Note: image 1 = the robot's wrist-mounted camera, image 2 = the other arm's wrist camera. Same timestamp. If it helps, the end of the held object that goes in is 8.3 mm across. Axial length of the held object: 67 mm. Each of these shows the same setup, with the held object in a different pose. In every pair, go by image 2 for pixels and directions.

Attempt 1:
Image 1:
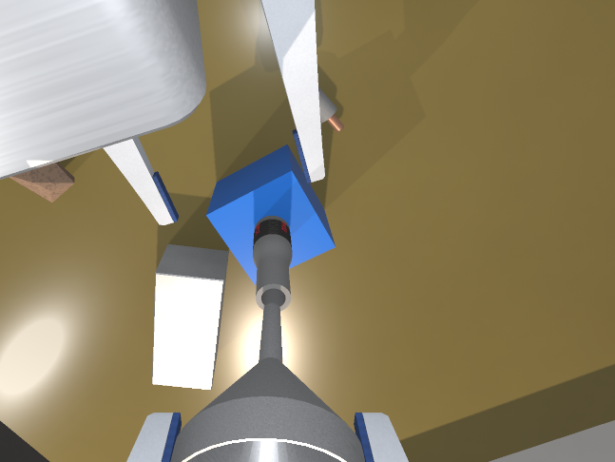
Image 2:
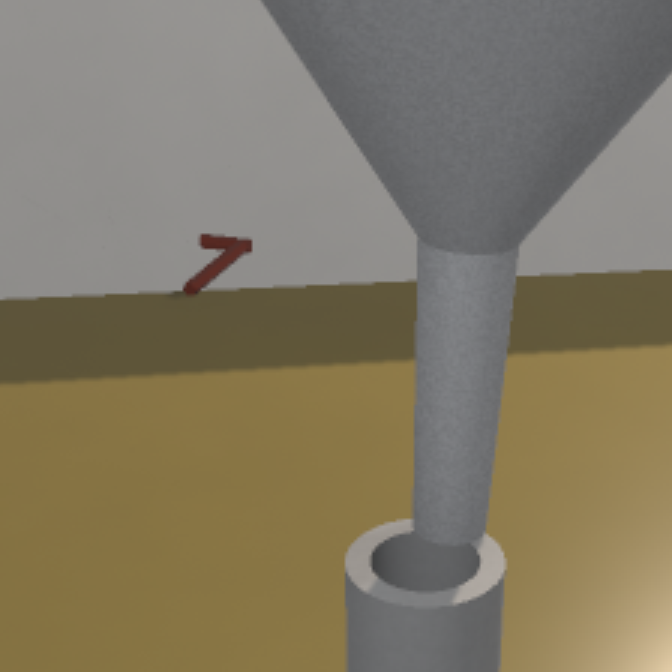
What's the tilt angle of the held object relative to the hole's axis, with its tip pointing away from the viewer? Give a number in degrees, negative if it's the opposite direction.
-1.3
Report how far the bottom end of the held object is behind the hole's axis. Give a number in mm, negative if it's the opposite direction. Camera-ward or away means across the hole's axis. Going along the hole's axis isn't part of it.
4.4
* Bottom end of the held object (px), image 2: (449, 525)
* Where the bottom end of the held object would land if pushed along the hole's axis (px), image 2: (449, 533)

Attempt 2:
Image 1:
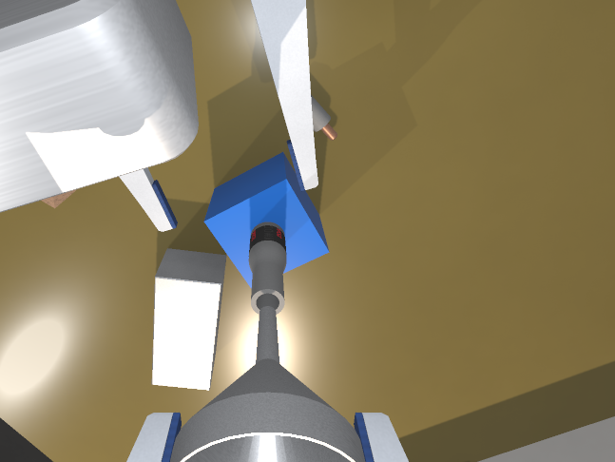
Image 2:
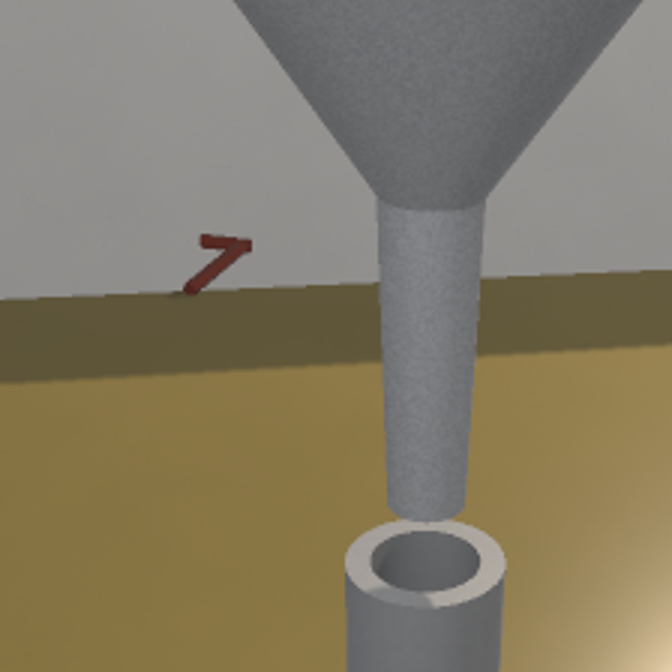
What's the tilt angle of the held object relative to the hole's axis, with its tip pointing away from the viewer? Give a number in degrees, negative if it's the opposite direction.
0.0
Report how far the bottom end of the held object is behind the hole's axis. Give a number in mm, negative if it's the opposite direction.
0.0
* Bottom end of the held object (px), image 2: (426, 502)
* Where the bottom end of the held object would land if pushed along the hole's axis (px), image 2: (425, 560)

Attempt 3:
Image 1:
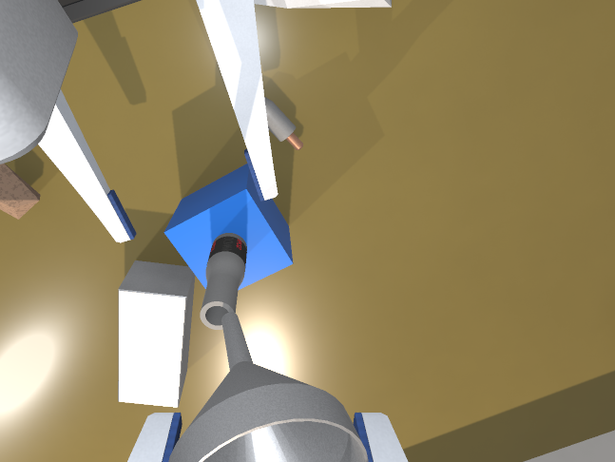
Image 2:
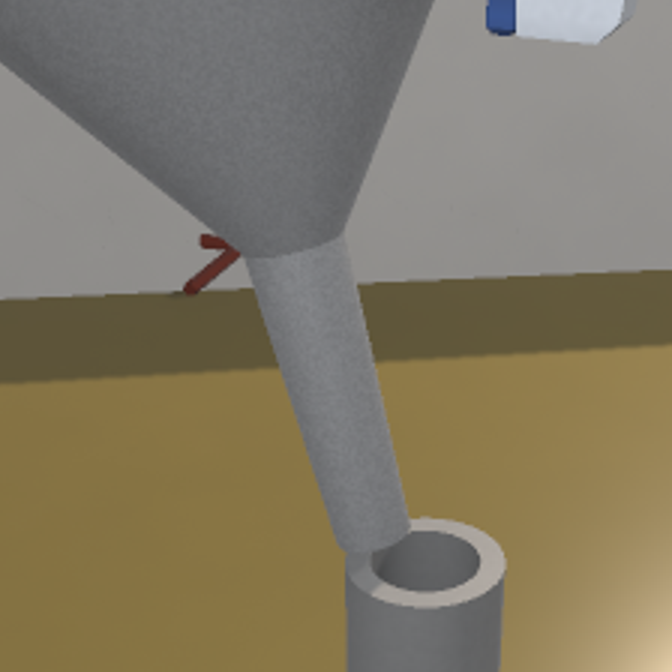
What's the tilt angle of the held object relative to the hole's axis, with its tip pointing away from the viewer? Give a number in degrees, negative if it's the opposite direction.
-4.6
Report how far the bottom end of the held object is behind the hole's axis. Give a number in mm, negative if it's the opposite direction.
2.2
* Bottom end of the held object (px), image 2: (373, 533)
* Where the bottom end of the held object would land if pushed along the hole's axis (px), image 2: (373, 546)
